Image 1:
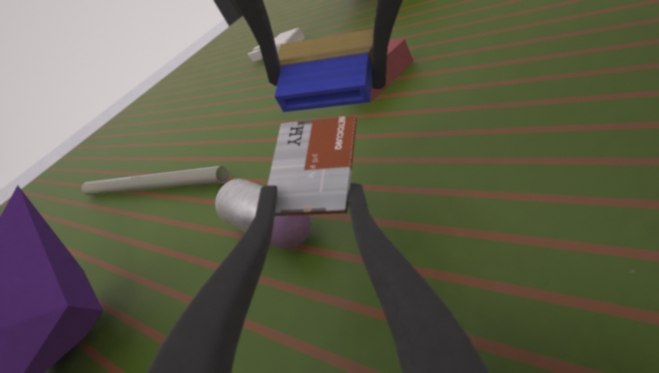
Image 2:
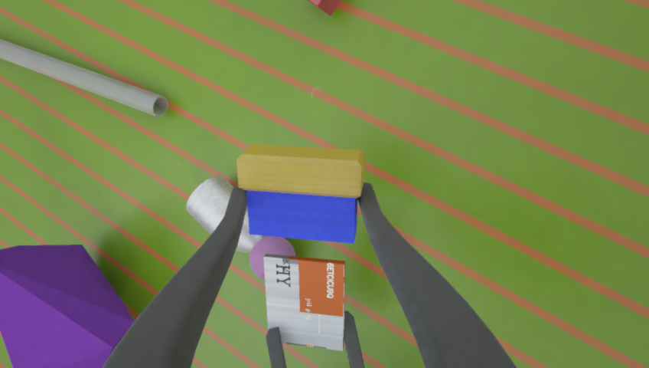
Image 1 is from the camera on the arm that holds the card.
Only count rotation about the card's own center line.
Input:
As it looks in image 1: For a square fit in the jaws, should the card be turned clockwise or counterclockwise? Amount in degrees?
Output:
18 degrees clockwise
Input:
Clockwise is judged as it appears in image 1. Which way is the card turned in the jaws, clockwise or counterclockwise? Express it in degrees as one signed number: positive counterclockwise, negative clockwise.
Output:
+18
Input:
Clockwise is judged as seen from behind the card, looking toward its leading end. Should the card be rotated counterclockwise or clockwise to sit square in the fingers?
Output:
clockwise
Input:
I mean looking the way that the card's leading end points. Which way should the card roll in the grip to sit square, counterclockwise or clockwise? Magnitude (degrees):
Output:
18 degrees clockwise
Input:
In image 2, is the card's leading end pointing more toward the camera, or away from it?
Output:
toward
